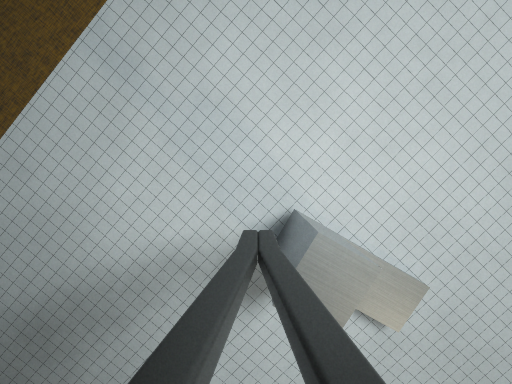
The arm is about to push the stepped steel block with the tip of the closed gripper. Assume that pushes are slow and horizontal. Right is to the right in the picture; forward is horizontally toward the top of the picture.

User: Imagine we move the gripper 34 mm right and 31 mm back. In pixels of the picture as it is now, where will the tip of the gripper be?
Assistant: [313, 286]

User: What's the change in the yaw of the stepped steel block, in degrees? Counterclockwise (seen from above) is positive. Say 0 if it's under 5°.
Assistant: 8

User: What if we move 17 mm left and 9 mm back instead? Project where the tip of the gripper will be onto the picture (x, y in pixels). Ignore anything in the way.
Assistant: [229, 251]

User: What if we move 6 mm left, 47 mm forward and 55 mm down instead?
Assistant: [250, 162]

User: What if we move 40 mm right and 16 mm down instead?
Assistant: [316, 229]

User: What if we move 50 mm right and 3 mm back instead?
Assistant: [341, 241]

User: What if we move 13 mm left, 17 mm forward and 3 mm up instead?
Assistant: [236, 210]

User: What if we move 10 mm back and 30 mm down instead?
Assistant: [258, 238]

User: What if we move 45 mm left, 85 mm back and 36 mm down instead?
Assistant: [203, 323]
